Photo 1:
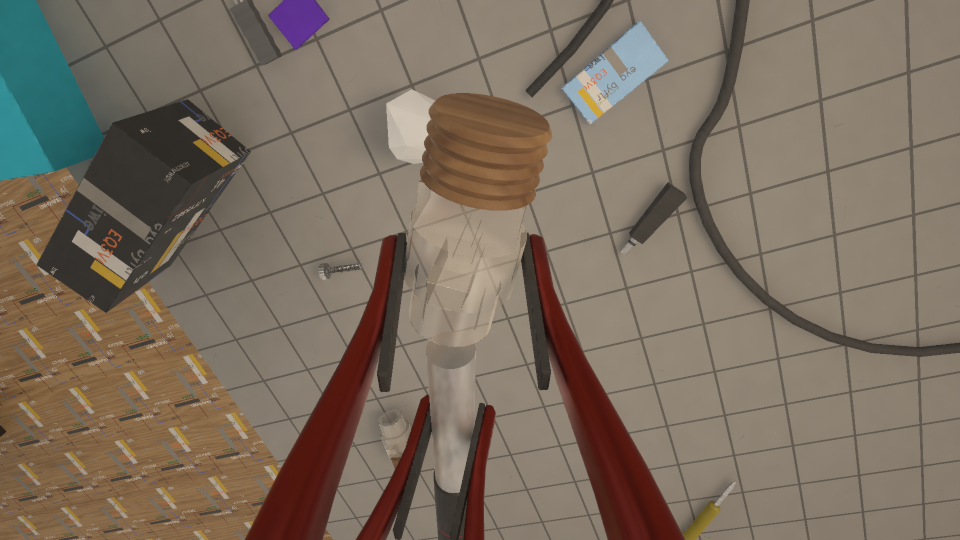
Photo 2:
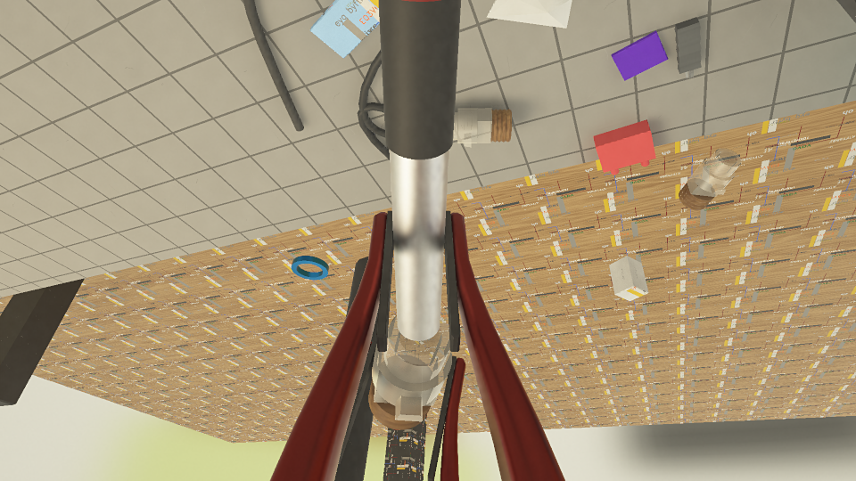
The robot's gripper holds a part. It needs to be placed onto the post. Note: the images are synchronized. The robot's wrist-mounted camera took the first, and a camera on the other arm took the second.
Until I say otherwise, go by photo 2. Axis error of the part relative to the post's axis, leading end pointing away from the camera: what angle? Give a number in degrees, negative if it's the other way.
-7

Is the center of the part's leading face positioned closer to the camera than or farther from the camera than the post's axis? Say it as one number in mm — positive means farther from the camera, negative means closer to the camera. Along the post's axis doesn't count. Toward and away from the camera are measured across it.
2.1

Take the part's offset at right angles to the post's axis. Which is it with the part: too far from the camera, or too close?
Too far from the camera, 2.1 mm.

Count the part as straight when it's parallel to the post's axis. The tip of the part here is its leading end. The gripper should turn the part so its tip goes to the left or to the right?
So the tip goes to the left.

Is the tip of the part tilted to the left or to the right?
The tip is tilted to the right.

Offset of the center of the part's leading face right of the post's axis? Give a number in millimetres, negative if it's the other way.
0.5
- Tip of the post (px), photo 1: [450, 349]
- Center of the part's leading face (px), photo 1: [450, 318]
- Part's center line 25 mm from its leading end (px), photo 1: [468, 230]
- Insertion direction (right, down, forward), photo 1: [-0.01, 0.76, 0.64]
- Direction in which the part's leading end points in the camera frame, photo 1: [-0.19, 0.81, 0.56]
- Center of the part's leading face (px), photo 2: [420, 335]
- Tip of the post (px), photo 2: [418, 323]
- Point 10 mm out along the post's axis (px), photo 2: [418, 343]
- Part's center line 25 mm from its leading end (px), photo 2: [408, 370]
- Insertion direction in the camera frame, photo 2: [0.02, -0.73, -0.68]
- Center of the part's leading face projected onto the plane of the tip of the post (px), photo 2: [420, 317]
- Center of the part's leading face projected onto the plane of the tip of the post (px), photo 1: [450, 343]

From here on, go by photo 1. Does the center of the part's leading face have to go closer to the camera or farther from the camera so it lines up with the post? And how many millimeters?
2.1 mm closer
